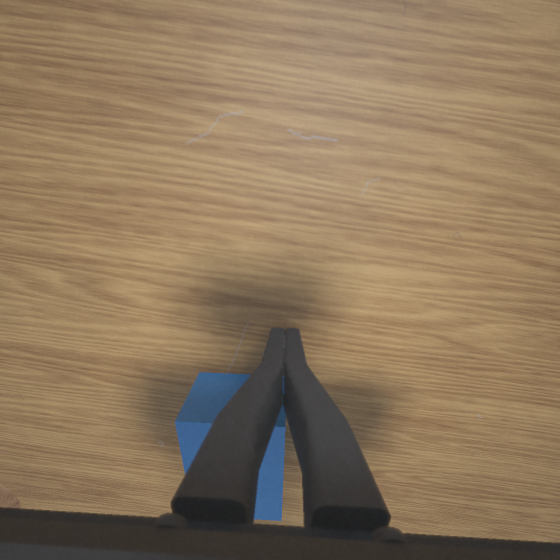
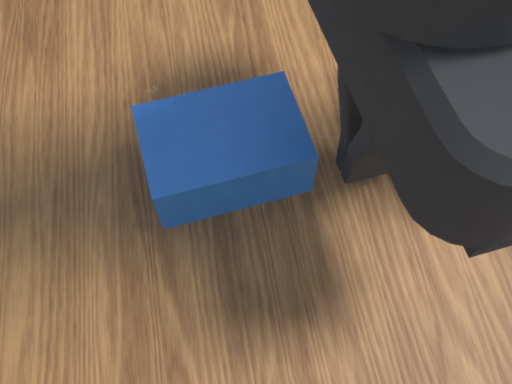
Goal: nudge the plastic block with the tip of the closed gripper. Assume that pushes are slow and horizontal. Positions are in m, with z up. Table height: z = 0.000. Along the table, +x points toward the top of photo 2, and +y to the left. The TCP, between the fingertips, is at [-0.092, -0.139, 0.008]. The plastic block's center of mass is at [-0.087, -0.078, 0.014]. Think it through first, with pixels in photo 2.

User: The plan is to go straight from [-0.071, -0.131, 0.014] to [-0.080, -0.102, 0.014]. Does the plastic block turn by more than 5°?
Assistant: Center of mass: [224, 149]
Path: [344, 119] to [279, 135]
The line of the push goes through the center of mass.
That leaves almost no lever to turn it.
Answer: No.
